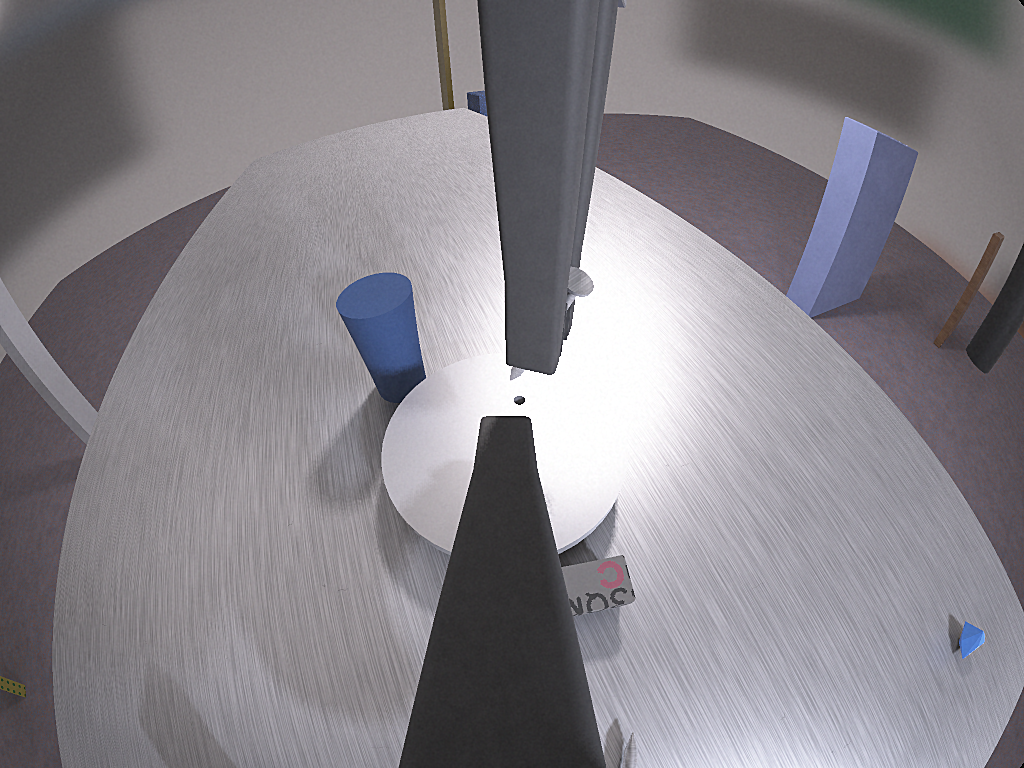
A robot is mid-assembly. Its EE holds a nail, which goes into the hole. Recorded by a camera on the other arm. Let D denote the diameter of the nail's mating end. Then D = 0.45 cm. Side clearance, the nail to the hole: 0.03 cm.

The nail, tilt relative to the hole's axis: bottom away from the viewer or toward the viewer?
away

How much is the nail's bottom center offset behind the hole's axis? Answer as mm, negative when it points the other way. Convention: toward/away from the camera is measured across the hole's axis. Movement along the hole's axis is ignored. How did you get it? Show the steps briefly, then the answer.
Bottom at [510, 380], hole at [519, 400]
Gap along the axis ≈ 16.4 mm
Pushed straight in, it lands at [512, 407]
Its miss has a component of 6.6 px toward the viewer
Scale that way ≈ 1.87 px/mm
Offset = 6.6 / 1.87 = 3.5 mm
Final answer: -3.5
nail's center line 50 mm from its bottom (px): [565, 299]
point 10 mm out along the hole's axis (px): [519, 384]
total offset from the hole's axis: 4.8 mm
